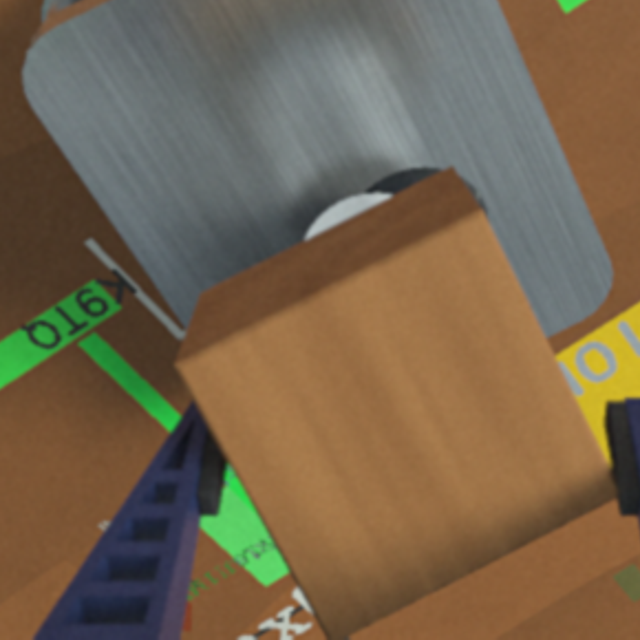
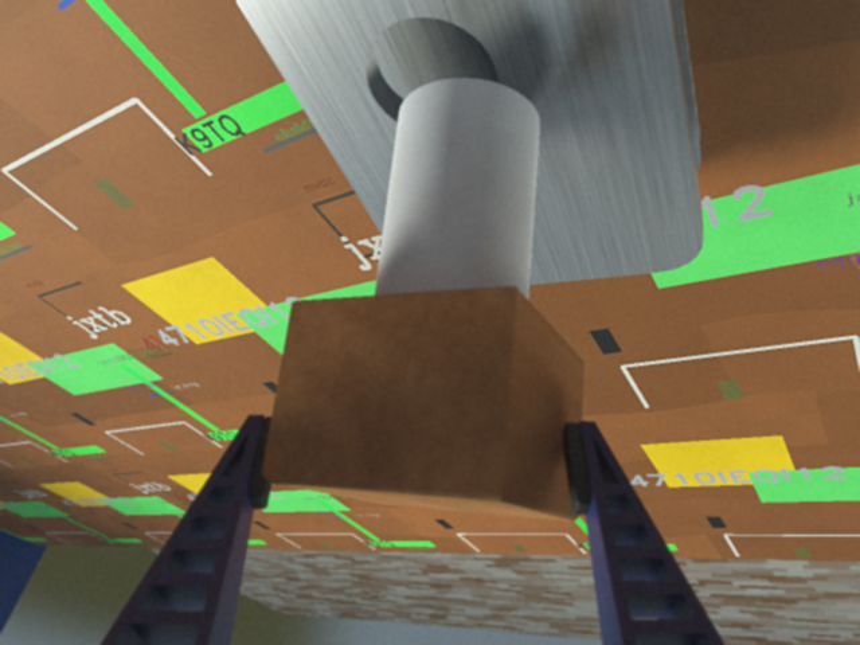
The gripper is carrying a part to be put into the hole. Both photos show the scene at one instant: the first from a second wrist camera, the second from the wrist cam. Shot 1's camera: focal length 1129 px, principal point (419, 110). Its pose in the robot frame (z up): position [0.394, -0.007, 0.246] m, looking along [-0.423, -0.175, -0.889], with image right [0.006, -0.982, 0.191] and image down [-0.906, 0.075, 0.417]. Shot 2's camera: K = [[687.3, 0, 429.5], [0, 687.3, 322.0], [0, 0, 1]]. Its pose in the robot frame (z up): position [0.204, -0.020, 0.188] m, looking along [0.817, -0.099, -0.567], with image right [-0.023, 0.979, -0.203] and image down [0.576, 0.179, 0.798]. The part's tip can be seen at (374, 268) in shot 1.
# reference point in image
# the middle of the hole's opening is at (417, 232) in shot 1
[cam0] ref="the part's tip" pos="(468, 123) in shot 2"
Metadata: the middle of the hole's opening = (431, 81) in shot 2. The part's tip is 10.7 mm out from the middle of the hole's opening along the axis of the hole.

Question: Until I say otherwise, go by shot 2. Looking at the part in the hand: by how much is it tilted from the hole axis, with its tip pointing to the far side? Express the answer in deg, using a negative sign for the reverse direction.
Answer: -16.5
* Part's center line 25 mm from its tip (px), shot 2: (456, 245)
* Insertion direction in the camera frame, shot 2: [0.20, -0.80, 0.57]
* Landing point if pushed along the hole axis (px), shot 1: (365, 236)
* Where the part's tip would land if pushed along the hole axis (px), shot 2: (478, 88)
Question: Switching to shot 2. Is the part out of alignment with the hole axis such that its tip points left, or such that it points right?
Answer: Left
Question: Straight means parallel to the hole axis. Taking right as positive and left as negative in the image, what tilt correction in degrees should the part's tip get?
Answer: 9.0°
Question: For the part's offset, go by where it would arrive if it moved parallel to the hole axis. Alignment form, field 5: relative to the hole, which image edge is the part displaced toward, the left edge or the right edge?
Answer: Right edge
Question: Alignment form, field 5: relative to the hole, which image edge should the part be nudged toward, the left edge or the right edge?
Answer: Left edge
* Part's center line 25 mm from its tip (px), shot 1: (383, 312)
